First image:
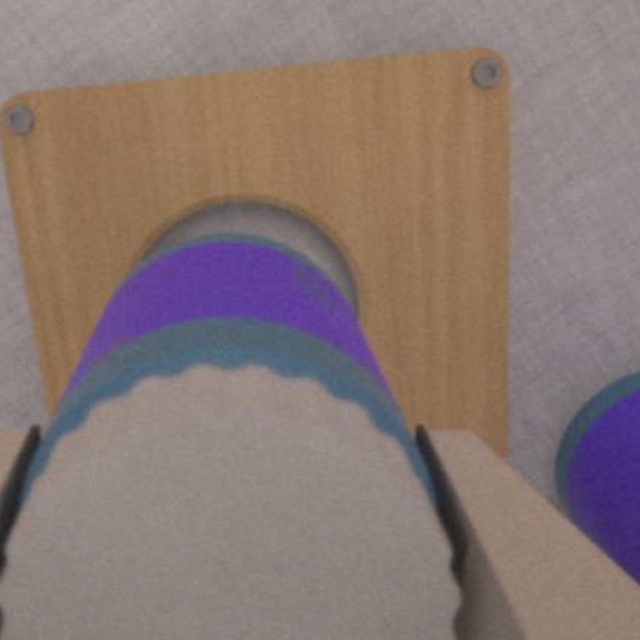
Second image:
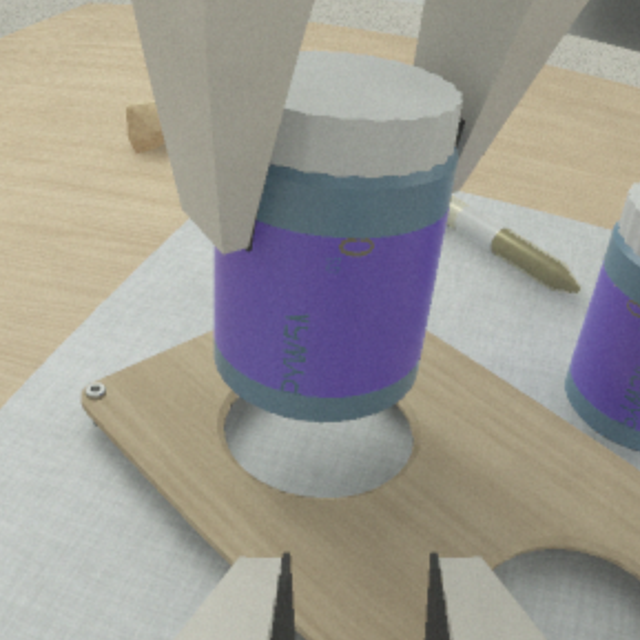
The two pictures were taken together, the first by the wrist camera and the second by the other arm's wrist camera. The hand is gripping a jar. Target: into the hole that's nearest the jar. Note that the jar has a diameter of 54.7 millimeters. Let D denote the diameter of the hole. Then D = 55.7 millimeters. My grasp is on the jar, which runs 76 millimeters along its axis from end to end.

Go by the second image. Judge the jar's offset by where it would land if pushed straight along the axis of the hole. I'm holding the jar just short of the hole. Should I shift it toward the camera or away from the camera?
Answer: I should shift it away from the camera.
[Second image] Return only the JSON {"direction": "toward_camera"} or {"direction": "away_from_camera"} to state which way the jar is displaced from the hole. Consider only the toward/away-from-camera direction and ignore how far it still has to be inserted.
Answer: {"direction": "toward_camera"}
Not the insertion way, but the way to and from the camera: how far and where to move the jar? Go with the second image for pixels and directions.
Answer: 2.6 mm farther from the camera
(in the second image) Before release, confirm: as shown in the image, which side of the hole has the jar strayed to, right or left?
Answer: Left
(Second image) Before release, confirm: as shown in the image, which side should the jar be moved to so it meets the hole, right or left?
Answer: Right
